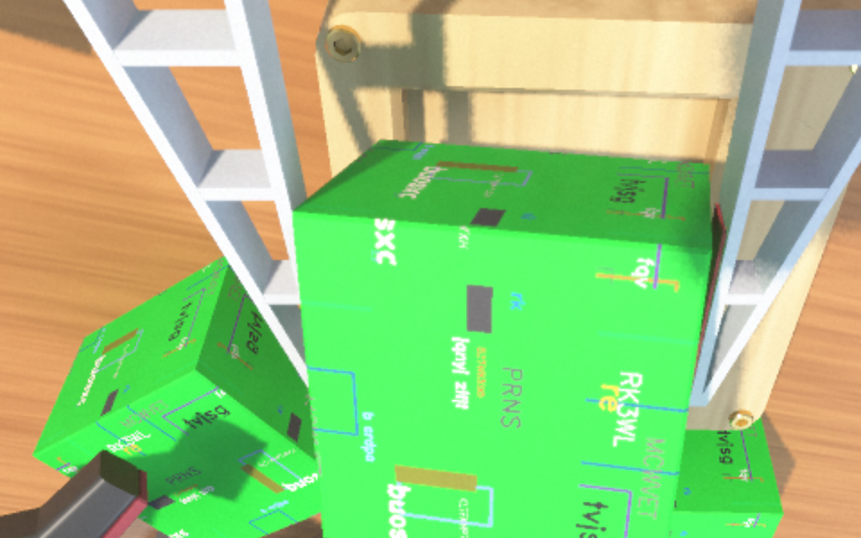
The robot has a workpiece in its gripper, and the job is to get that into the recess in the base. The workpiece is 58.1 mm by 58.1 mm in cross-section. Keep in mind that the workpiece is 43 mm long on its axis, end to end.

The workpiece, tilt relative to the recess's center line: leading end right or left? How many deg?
right, 9°
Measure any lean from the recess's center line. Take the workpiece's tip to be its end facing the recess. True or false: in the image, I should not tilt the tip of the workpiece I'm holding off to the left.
False
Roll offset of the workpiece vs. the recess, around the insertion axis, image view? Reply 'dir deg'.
ccw 2
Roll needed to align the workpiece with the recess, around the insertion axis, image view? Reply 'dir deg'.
cw 2
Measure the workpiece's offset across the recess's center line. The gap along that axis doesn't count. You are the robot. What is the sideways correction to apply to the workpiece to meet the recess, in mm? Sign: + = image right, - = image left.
+4.8 mm
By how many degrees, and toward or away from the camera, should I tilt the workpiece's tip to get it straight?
19 degrees, toward the camera.
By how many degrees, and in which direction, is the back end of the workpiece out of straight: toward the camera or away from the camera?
19°, toward the camera
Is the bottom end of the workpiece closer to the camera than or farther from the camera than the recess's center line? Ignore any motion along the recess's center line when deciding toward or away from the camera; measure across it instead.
closer
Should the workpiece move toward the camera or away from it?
away
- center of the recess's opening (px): [555, 231]
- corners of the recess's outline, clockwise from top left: [400, 94], [732, 104], [676, 338], [416, 332]
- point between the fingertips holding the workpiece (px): [513, 390]
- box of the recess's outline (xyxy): [400, 94, 732, 338]
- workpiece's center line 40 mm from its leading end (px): [493, 406]
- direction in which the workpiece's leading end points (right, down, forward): [0.18, -0.49, 0.85]
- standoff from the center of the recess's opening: 26.0 mm
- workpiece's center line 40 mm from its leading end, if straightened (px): [538, 470]
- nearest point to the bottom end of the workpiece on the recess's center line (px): [559, 316]
